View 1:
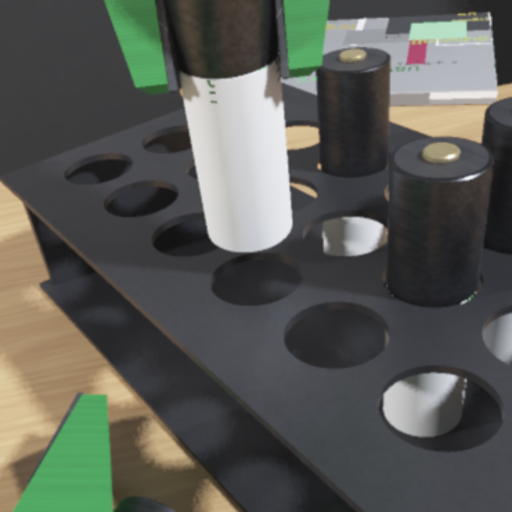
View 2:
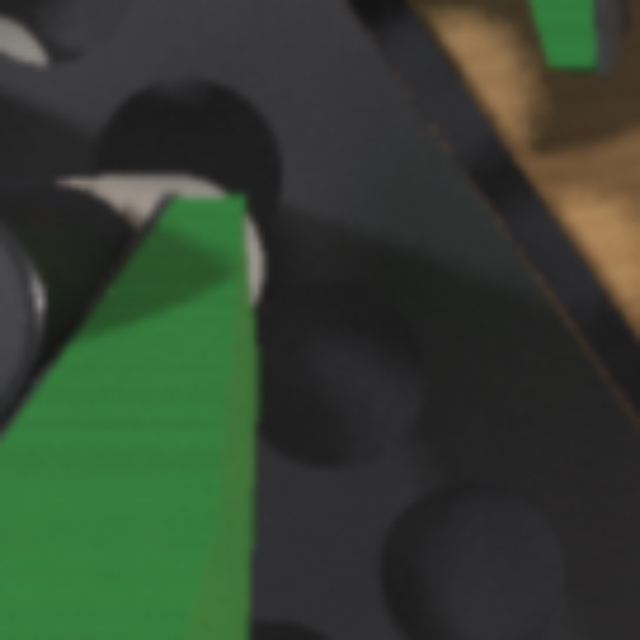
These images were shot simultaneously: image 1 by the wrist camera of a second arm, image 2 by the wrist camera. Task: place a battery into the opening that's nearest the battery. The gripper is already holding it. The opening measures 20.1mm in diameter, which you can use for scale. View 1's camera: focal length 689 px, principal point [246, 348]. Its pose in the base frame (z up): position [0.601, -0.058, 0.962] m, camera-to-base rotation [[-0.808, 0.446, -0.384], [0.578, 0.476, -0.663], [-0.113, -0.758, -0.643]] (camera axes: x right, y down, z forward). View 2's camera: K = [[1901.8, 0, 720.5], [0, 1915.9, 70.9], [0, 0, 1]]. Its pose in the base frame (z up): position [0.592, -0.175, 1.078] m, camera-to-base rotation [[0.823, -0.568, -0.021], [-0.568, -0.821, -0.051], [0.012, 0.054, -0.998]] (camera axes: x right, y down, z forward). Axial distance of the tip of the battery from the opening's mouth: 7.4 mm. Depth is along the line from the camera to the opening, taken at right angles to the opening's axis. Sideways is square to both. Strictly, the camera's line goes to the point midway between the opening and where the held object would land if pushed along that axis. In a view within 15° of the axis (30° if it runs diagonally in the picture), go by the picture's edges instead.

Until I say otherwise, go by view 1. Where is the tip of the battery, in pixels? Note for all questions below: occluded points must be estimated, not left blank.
[250, 227]

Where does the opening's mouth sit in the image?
[256, 277]

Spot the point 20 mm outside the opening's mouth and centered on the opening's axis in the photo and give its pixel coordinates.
[245, 193]

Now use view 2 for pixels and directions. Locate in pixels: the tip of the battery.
[172, 267]

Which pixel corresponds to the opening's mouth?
[187, 173]

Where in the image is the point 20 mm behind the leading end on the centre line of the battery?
[111, 280]

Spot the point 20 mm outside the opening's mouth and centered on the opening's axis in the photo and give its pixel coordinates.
[130, 196]

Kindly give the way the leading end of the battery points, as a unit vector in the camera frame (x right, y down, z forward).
[-0.01, 0.05, 1.00]

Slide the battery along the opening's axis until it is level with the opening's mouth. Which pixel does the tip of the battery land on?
[191, 256]

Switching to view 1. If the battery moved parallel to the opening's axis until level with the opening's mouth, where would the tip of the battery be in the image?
[253, 255]

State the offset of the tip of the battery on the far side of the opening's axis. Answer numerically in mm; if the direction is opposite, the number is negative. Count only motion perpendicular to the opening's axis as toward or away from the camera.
8.7

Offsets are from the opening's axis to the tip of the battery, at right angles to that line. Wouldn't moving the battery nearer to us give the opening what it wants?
Yes

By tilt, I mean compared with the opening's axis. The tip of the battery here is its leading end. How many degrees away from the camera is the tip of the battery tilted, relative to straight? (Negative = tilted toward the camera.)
6°

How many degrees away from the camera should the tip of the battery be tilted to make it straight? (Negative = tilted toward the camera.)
-6°

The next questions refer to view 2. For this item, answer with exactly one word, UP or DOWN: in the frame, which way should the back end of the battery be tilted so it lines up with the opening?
DOWN
